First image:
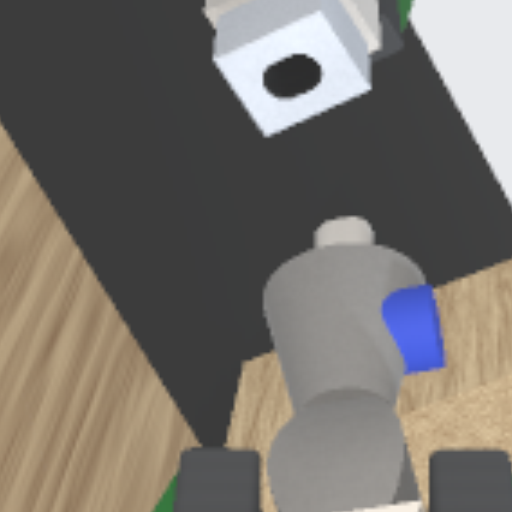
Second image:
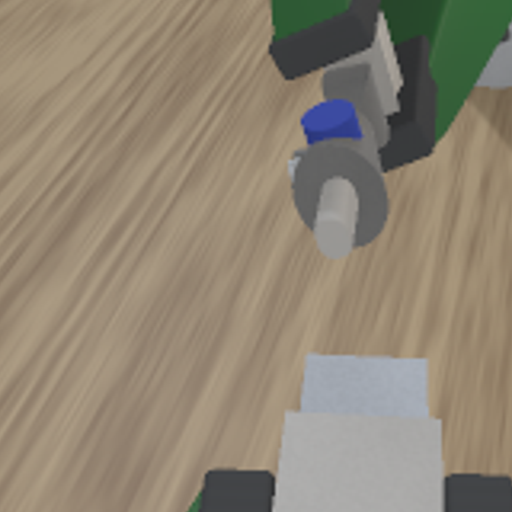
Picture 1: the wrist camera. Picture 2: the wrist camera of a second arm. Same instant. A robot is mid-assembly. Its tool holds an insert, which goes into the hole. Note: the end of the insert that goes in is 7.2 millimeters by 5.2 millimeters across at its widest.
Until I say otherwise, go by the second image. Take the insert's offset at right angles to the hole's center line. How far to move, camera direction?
4.0 mm away from the camera.

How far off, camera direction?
4.0 mm too close to the camera.

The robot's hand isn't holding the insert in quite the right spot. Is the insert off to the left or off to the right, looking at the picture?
It's off to the left.

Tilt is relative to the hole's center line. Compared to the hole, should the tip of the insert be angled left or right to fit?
Right.

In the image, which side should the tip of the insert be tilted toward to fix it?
Right

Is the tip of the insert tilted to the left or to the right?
The tip is tilted to the left.
